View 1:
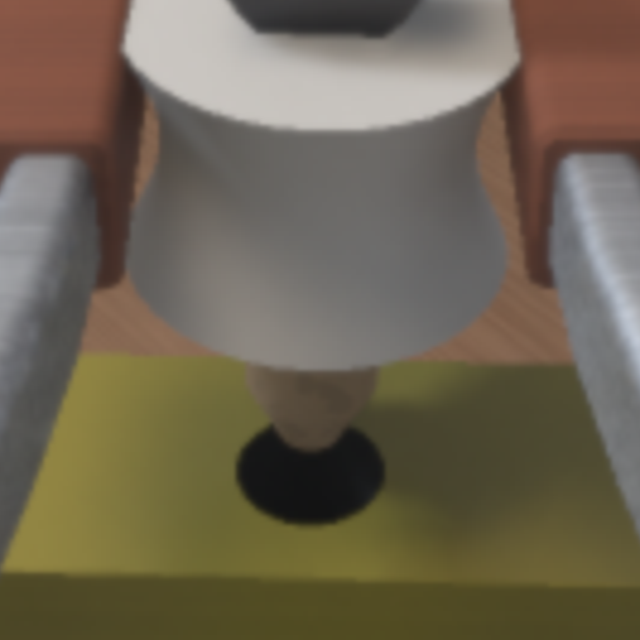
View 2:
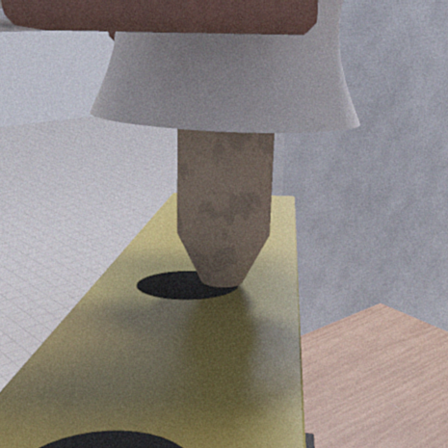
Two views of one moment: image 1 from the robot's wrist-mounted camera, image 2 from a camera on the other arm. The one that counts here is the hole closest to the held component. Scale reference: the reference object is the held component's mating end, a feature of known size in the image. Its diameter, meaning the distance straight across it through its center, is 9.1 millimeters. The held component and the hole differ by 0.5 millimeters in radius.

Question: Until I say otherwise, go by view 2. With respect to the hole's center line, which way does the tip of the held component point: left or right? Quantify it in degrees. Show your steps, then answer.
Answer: Tip at [222, 280]
20 mm back along its center line: [227, 73]
If it were straight, that would be at [223, 73]
The difference has a component of 4.3 px right
At about 10.87 px/mm, that's 4.3 / 10.87 = 0.4 mm
Its back end leans asin(0.4 / 20) = 1° that way, so its tip points left
So: Left, 1 degree

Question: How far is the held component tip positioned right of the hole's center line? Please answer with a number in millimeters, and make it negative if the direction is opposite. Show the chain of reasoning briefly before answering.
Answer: Tip at [222, 280], hole at [187, 284]
Gap along the axis ≈ 0.5 mm
Pushed straight in, it lands at [222, 285]
Its miss has a component of 34.3 px right
Scale that way ≈ 10.05 px/mm
Offset = 34.3 / 10.05 = 3.4 mm
So: 3.4

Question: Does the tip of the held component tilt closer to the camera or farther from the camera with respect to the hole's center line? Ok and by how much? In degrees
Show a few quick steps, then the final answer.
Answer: If it were straight, the held component would be seen about 73° from end-on
It's seen about 72° from end-on
Its back end leans 73 - 72 = 1° closer to the camera, so its tip points farther from the camera
So: Farther, 1 degree

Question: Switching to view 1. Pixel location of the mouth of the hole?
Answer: [310, 469]

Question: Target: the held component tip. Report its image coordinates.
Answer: [309, 428]

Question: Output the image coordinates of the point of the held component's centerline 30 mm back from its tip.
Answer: [320, 59]

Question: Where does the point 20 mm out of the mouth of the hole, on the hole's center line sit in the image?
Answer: [310, 236]

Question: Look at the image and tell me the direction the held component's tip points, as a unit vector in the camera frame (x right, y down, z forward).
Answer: [-0.02, 0.87, 0.49]

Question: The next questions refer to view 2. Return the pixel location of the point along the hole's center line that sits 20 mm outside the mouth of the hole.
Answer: [186, 77]

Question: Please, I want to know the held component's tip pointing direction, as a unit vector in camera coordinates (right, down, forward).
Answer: [-0.05, 0.95, 0.30]

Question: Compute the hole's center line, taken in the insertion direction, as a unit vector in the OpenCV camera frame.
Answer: [-0.03, 0.96, 0.28]

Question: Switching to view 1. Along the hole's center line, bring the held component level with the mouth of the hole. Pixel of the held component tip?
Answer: [309, 433]
